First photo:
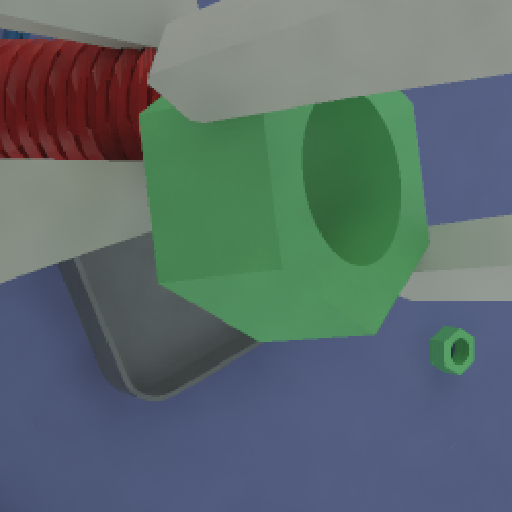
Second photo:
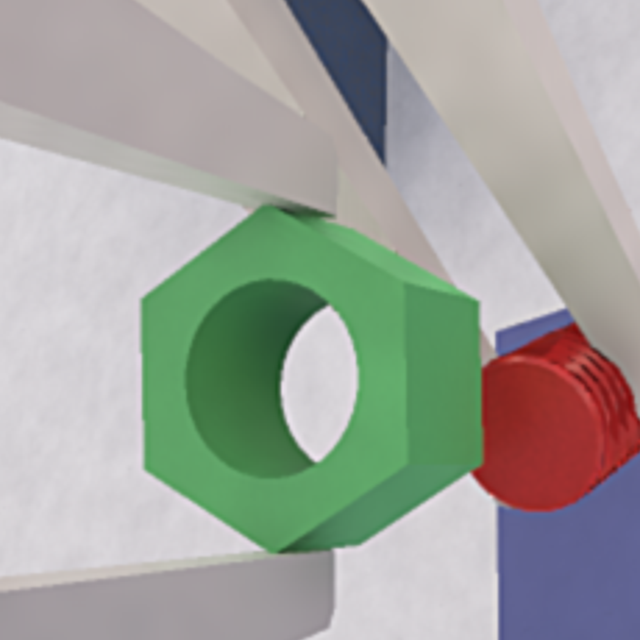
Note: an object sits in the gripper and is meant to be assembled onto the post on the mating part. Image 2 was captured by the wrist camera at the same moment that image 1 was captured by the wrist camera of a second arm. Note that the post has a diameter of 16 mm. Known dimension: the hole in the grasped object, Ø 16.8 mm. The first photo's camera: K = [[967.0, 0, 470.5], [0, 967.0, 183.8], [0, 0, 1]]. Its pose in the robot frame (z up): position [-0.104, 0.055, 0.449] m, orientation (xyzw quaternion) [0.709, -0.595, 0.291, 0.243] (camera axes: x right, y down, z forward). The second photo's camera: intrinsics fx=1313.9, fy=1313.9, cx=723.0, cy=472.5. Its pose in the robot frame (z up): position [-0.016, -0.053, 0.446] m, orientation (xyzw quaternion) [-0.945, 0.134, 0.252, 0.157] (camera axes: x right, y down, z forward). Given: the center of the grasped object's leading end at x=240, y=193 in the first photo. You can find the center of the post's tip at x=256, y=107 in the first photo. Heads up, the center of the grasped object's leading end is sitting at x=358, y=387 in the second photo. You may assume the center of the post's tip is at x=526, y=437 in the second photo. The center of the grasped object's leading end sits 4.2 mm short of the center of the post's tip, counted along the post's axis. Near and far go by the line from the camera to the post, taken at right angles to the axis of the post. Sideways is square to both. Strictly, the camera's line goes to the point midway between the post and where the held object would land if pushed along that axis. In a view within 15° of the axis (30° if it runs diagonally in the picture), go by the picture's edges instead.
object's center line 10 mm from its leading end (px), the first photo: x=323, y=181
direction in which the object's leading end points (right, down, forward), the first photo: [-0.89, 0.12, 0.43]
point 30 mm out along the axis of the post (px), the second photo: x=356, y=543
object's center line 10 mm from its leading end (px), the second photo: x=295, y=381
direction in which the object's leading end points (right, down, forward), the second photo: [0.28, -0.01, 0.96]
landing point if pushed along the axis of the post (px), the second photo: x=381, y=377
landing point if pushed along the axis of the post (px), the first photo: x=201, y=192
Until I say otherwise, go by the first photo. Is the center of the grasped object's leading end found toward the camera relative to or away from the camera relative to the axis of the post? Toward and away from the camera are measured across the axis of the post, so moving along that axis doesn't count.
toward
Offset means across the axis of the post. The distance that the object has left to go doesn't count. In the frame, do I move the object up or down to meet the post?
up
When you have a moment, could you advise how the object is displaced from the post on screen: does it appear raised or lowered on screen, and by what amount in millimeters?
Lowered, 9.1 mm
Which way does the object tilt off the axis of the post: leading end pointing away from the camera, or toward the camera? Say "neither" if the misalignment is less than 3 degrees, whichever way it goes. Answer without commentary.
away
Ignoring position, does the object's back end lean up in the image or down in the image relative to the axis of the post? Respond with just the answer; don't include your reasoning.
up
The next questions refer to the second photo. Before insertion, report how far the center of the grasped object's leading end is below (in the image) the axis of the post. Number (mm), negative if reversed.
-11.3
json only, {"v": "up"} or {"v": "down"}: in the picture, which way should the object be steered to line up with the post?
{"v": "down"}
